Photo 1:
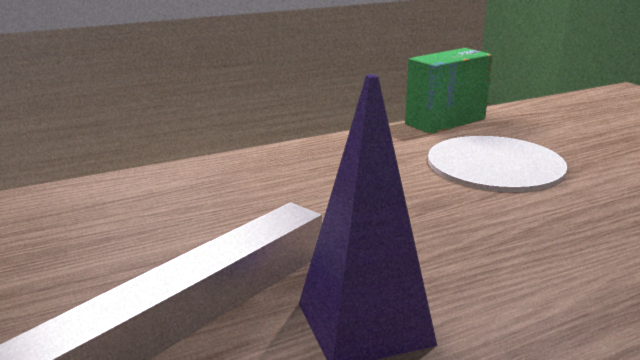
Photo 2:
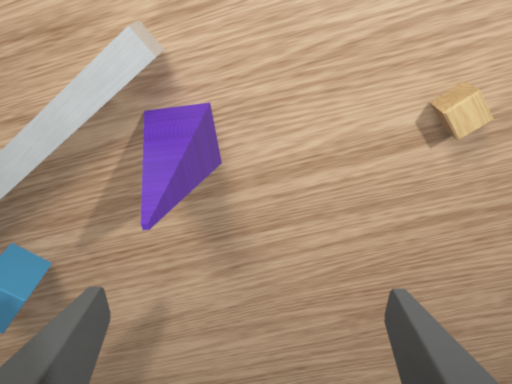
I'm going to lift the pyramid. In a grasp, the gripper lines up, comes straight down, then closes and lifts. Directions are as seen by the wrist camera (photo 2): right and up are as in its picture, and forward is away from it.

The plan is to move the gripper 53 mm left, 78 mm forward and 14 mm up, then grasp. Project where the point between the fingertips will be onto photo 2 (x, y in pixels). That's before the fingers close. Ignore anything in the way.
(152, 235)

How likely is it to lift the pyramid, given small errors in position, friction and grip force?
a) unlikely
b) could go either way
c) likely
b
